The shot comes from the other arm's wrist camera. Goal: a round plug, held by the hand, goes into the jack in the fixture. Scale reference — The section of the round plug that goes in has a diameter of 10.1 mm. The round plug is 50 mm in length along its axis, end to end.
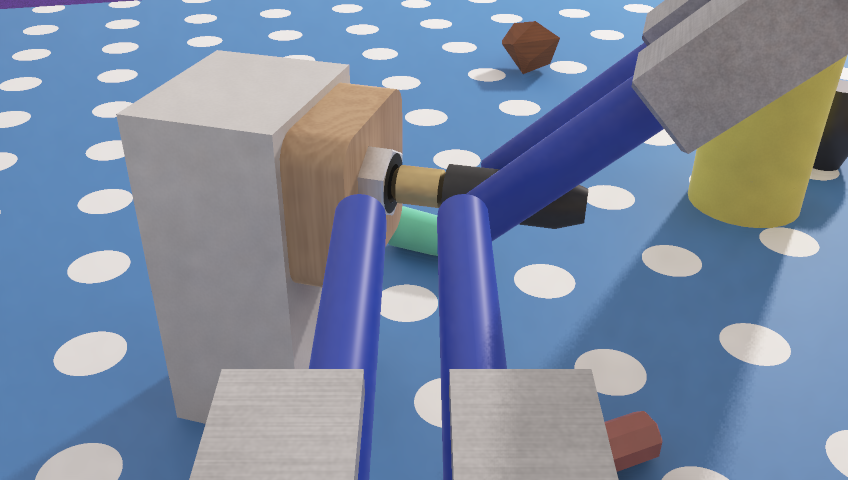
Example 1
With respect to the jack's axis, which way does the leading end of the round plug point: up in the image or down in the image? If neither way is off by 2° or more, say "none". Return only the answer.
none

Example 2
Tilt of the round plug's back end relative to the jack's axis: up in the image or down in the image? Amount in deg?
Up, 1°

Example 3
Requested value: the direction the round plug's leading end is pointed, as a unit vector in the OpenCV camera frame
[-0.97, -0.13, 0.19]

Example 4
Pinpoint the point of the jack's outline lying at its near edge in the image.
x=387, y=182

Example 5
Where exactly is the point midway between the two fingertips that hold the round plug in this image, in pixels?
x=482, y=202

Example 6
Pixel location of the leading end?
x=394, y=183

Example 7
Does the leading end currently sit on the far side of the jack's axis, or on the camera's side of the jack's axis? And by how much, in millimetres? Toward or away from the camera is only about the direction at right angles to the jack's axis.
0 mm

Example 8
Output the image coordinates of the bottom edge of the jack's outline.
x=390, y=202

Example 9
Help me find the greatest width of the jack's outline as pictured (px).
39 px

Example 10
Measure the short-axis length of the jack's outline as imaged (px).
11 px

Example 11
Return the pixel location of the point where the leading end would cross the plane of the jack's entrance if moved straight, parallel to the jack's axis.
x=393, y=183

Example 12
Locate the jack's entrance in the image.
x=393, y=183

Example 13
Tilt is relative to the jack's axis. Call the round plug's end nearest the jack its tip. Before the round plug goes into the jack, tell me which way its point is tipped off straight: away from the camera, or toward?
Toward

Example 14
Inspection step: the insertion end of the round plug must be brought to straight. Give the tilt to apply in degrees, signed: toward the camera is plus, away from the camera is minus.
-3°
